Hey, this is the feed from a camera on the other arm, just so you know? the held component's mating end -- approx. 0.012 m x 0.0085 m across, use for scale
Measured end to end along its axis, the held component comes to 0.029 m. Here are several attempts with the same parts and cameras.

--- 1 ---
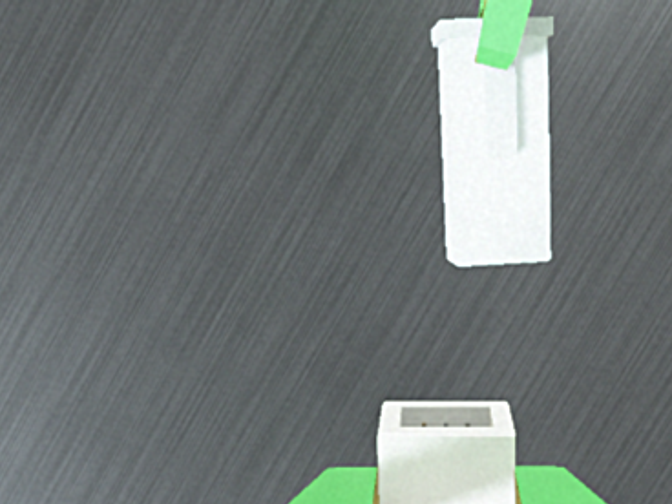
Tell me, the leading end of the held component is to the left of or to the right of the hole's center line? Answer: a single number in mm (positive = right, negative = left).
6.7
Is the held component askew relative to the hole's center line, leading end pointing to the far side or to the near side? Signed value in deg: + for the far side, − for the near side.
-4
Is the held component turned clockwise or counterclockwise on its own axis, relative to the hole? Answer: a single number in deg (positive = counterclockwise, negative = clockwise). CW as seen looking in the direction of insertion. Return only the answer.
7
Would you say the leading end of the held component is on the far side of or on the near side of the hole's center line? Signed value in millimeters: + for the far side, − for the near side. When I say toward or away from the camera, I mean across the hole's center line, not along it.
0.6
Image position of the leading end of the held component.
(497, 260)
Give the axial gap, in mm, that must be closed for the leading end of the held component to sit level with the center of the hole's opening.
21.1 mm

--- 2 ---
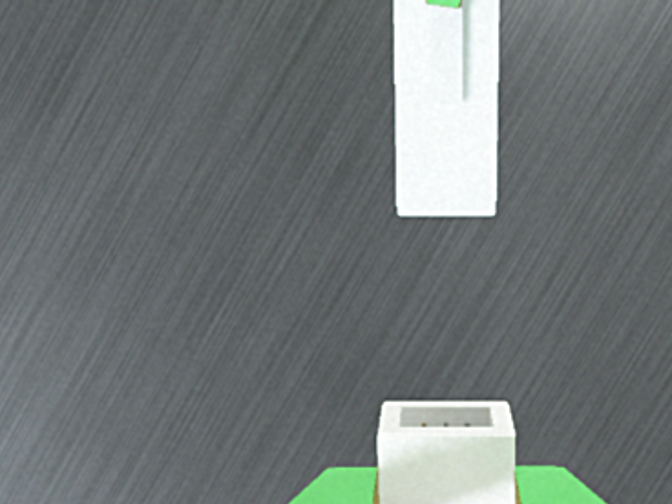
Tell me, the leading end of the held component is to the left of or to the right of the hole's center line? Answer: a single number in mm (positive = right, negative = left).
0.0
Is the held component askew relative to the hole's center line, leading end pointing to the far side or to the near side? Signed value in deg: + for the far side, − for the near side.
0
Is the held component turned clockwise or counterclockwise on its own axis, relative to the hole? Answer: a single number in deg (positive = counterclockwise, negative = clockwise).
0
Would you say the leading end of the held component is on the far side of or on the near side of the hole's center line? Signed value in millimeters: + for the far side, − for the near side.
0.0
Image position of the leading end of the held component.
(446, 211)
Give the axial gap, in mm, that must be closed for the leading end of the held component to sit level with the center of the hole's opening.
27.4 mm

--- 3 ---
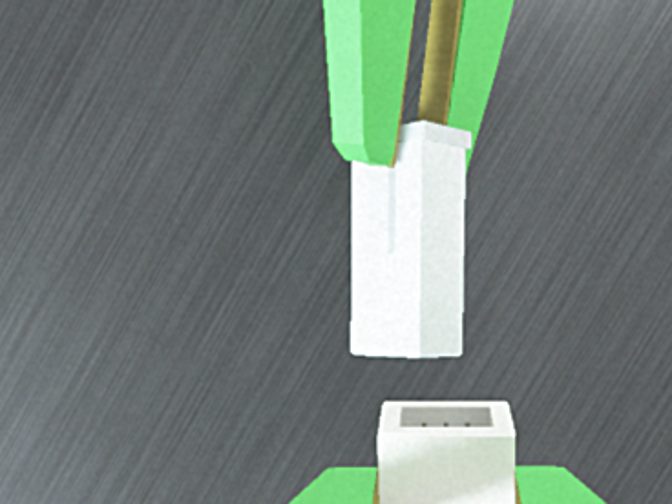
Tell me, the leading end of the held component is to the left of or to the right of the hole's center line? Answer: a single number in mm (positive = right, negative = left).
-5.3
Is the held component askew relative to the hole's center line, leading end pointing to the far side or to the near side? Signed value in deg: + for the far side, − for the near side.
-13
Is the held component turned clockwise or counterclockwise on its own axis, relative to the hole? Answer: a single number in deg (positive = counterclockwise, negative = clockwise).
-41
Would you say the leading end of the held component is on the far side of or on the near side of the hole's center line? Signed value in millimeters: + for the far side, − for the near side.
-0.3
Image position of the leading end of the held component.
(406, 355)
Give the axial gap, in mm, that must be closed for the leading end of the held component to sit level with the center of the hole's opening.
8.7 mm

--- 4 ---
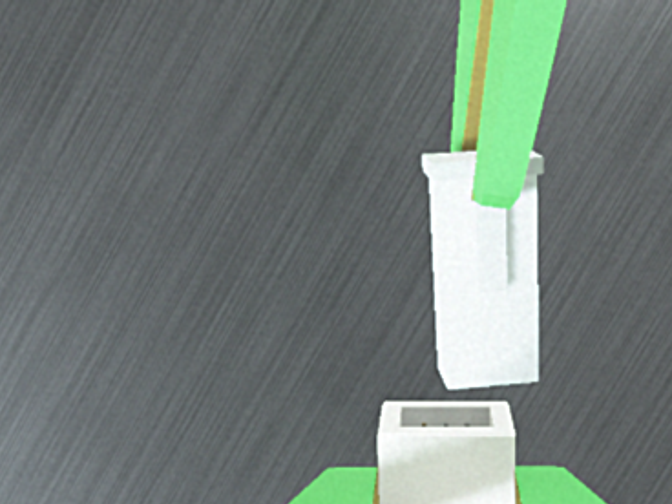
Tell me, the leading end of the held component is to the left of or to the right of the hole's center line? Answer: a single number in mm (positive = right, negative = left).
5.5
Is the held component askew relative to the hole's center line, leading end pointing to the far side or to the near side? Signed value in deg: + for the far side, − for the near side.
4
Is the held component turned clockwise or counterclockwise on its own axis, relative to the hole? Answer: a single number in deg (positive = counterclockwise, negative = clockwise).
7
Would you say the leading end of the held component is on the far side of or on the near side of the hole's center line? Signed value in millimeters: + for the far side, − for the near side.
0.4
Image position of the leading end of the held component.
(487, 375)
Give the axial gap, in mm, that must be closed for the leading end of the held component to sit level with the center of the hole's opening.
5.7 mm

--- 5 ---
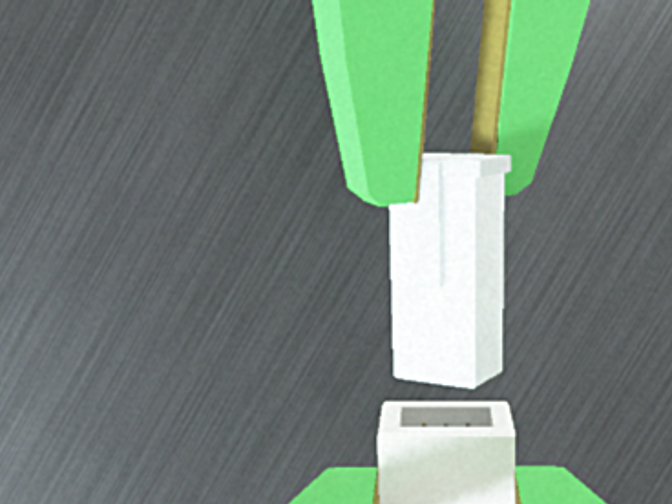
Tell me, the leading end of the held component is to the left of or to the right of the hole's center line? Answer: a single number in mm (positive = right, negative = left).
0.4
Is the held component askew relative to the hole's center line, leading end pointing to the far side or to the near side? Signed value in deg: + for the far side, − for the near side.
0
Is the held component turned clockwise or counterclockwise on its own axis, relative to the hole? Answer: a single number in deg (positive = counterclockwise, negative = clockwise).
-29
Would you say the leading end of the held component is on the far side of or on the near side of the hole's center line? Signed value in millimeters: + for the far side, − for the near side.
1.8
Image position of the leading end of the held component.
(448, 375)
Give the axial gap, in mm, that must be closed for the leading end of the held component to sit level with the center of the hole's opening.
5.3 mm

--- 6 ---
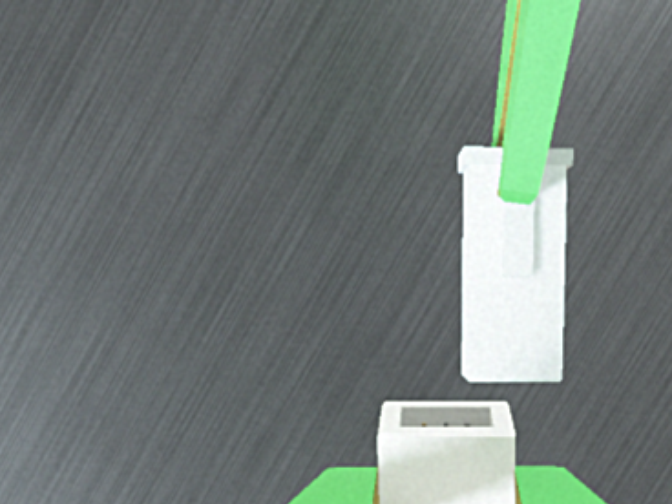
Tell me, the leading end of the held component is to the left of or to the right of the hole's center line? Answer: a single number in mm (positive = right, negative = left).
8.5
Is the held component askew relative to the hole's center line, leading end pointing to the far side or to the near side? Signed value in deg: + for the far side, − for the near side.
-11
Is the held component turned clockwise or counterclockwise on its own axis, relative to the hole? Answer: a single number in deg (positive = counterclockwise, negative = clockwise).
3
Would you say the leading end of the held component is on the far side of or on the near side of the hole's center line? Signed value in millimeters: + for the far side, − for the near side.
-2.9
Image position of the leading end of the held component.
(510, 378)
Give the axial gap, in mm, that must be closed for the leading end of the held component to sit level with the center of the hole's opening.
6.2 mm

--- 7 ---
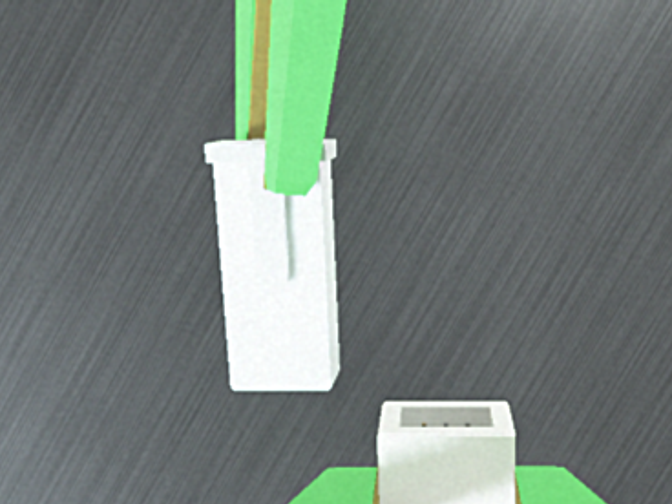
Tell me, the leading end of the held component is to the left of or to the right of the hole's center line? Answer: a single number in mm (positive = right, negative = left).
-20.5
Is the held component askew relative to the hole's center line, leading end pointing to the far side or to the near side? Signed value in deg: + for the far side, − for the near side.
0
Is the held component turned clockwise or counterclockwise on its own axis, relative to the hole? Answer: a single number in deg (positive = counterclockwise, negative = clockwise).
-2
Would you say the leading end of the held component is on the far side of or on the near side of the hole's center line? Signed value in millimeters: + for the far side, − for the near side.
-7.7
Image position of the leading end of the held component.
(287, 380)
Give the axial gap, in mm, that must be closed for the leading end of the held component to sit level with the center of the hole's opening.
7.7 mm

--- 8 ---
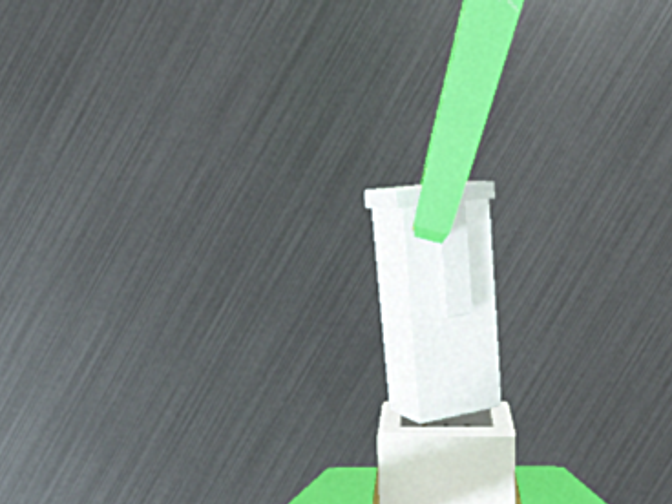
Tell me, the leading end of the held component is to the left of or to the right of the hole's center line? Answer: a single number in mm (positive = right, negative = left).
-0.1
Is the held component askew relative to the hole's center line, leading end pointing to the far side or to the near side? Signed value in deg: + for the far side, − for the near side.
-3
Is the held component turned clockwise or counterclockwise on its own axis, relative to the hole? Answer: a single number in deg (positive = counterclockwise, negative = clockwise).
28
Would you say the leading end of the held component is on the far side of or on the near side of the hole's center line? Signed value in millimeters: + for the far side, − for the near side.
-3.1
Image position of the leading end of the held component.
(445, 408)
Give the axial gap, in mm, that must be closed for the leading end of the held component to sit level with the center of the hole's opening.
2.1 mm
